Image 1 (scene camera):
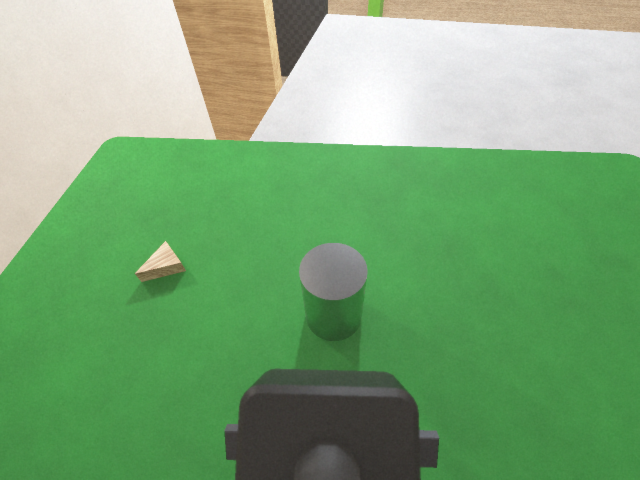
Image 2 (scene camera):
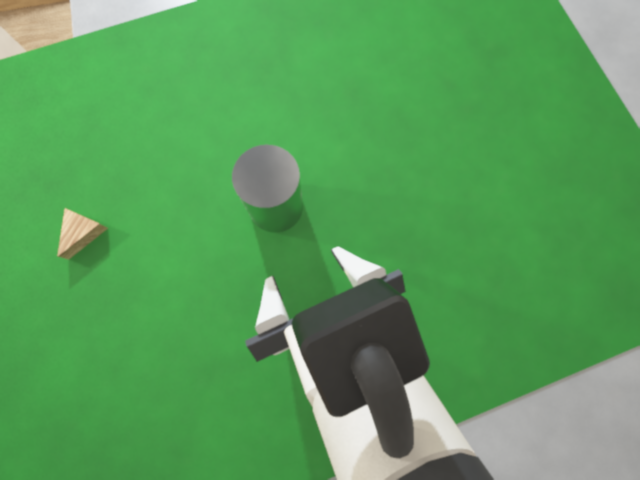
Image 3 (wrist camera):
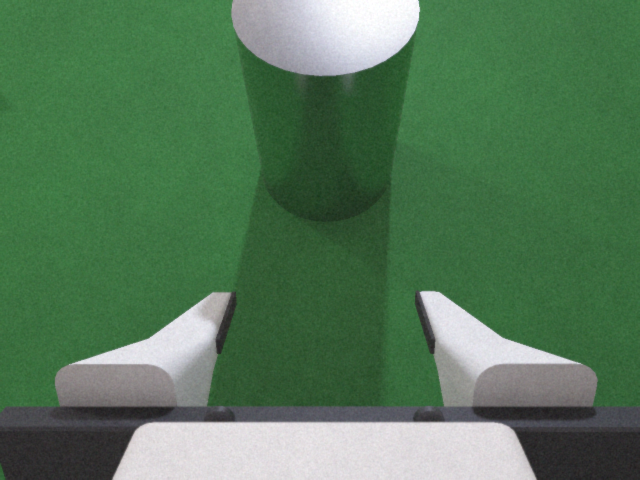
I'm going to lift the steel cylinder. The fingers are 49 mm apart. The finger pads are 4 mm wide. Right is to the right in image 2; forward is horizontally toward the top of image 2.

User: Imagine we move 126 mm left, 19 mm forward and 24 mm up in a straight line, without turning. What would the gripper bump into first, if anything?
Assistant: Nothing
